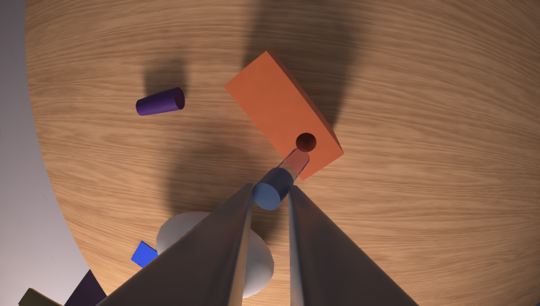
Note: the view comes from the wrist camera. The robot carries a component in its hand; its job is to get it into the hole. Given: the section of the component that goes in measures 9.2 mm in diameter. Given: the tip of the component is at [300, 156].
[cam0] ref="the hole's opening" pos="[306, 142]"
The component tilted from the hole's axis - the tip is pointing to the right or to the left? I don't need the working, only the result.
Right

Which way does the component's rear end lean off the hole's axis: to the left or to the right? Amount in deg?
20 degrees left

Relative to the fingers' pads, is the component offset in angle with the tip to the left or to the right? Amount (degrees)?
24 degrees right

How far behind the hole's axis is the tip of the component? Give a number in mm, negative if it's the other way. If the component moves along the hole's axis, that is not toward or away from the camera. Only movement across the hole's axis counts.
0.6

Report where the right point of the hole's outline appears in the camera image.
[316, 141]

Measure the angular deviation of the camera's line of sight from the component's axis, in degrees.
30

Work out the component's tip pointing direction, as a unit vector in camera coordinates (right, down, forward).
[0.42, -0.37, 0.83]

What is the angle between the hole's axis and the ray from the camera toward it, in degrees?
22

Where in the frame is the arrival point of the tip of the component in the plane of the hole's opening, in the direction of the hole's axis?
[300, 144]

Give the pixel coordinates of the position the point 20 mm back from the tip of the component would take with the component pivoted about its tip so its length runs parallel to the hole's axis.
[302, 177]
